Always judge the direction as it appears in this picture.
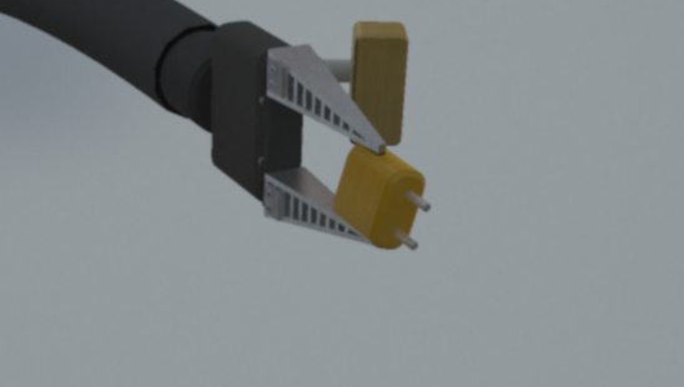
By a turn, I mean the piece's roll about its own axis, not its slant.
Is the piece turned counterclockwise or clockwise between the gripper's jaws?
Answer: clockwise
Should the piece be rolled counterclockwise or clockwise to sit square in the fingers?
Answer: counterclockwise
